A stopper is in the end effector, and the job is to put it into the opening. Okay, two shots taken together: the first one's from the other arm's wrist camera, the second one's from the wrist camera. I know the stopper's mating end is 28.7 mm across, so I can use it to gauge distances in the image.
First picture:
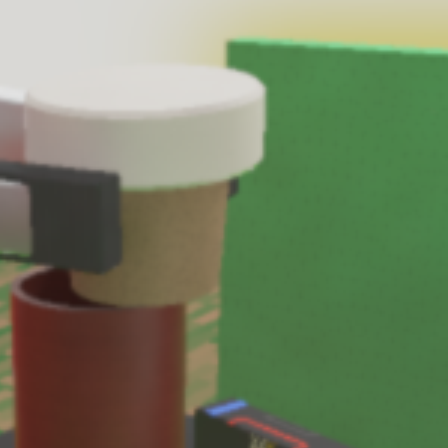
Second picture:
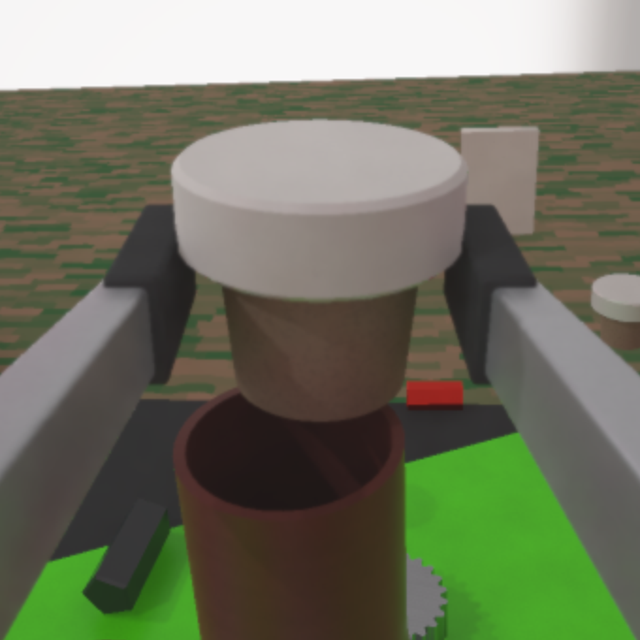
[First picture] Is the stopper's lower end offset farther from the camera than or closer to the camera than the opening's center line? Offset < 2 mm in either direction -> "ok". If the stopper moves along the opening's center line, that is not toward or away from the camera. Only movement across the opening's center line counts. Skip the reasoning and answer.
closer
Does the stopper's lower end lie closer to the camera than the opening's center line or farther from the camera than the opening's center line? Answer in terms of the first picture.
closer
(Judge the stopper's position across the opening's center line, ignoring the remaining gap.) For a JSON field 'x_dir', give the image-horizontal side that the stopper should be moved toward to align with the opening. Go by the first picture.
left
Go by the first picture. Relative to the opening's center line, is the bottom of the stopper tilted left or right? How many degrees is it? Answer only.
1° right
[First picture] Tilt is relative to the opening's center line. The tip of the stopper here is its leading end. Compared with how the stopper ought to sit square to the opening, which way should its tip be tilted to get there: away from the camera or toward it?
Toward it
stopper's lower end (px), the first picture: (145, 281)
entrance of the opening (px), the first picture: (98, 284)
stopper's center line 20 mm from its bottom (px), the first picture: (143, 170)
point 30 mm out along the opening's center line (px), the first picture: (97, 121)
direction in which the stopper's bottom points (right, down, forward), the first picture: [0.05, 0.92, 0.40]
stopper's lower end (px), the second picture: (319, 371)
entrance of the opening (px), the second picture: (289, 438)
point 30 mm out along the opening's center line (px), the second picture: (273, 244)
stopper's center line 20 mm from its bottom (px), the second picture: (319, 251)
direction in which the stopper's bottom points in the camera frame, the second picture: [0.00, 0.92, 0.39]
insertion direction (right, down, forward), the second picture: [0.05, 0.92, 0.40]
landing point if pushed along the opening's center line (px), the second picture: (321, 389)
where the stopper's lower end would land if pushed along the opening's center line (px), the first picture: (145, 299)
